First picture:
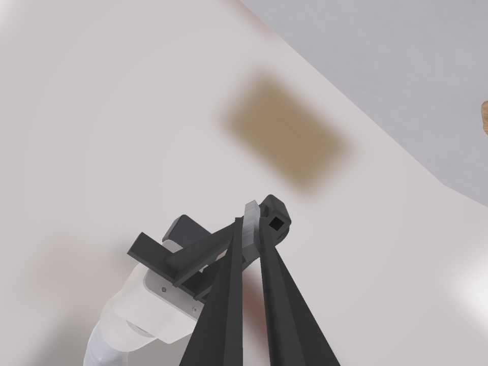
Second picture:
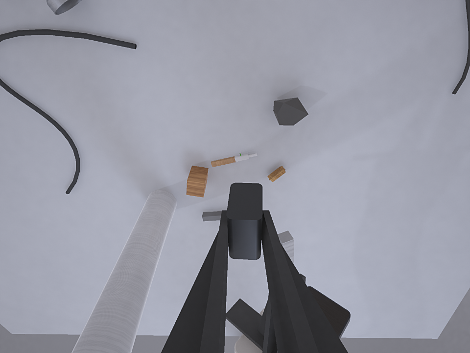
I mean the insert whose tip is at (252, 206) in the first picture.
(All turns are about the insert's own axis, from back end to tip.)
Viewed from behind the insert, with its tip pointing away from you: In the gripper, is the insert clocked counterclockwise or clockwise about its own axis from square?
Counterclockwise
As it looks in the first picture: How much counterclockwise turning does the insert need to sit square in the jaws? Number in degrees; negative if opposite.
-29
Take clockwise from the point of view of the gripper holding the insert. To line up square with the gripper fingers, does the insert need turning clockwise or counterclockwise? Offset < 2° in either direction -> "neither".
Clockwise
